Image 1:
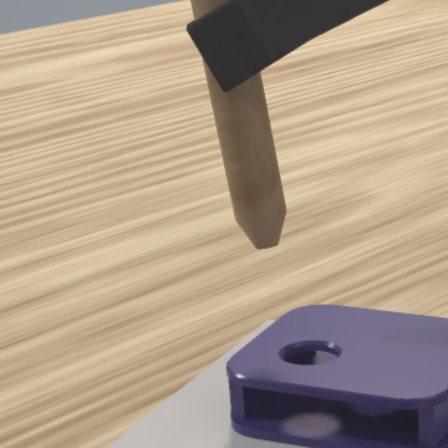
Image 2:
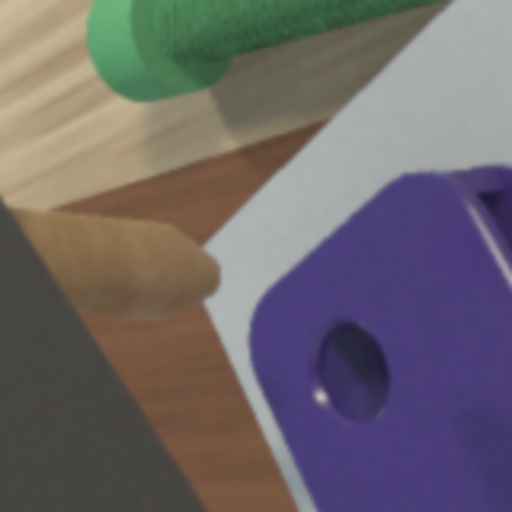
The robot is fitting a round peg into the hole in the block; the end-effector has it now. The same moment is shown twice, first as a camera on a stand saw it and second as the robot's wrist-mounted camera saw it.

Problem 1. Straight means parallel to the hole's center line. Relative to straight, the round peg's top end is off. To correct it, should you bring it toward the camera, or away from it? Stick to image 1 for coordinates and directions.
toward
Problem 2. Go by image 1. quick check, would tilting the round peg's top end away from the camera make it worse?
yes
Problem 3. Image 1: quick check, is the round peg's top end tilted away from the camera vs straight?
yes
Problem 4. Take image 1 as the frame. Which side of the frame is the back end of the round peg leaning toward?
Left
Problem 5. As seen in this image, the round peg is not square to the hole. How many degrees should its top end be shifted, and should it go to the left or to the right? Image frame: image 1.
7 degrees, to the right
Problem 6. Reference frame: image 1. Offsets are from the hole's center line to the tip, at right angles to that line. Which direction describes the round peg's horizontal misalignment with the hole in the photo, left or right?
Left
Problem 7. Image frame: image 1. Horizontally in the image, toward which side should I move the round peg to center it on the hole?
The right.
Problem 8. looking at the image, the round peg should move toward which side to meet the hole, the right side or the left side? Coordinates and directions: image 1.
the right side
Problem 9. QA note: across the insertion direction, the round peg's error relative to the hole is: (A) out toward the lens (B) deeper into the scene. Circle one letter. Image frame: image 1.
B
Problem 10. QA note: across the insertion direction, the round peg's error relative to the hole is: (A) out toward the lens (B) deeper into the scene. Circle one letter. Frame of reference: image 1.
B
